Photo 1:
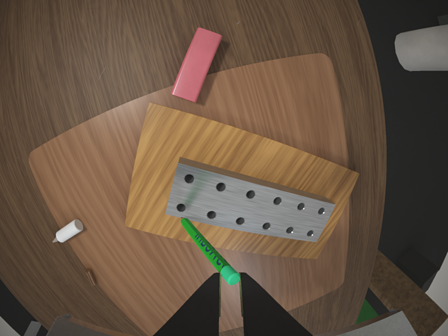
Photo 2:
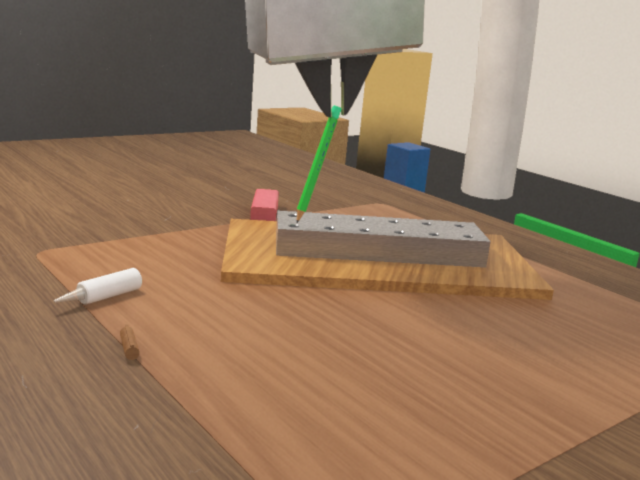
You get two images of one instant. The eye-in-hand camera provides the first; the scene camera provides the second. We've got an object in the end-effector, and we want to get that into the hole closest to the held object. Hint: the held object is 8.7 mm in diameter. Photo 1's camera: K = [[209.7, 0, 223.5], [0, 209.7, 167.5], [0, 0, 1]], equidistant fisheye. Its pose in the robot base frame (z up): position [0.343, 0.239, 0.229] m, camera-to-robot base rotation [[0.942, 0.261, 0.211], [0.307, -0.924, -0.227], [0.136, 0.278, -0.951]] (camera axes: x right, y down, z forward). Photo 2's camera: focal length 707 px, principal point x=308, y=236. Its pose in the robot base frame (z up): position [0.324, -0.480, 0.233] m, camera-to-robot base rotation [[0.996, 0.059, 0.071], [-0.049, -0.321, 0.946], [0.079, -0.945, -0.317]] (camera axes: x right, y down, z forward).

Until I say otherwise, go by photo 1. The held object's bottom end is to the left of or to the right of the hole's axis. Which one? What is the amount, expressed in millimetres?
Right, 1.0 mm

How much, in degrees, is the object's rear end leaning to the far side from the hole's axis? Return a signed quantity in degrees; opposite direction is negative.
-11

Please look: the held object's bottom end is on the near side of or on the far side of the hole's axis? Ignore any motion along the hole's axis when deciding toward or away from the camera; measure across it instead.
Far side

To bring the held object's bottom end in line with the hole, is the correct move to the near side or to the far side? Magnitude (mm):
Near side, 8.0 mm
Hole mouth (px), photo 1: x=181, y=208
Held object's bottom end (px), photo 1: x=181, y=217
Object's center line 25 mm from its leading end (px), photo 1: x=188, y=226
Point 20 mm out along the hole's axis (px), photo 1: x=180, y=217
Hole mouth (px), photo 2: x=293, y=225
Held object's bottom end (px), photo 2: x=296, y=223
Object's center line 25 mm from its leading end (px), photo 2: x=305, y=197
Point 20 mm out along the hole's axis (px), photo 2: x=295, y=204
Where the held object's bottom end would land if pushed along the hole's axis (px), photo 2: x=296, y=228
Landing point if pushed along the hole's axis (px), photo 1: x=181, y=214
